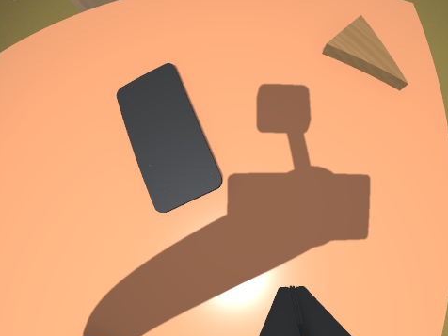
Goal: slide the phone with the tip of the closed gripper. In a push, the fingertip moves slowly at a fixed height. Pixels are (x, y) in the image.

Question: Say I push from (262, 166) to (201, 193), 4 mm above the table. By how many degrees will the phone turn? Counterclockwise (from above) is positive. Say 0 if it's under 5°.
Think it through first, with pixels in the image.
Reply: In the image, it goes mostly left.
The center of mass is at (163, 133).
The push's line passes below the center of mass.
Pushing left, below the center of mass, turns it clockwise.
Answer: -15
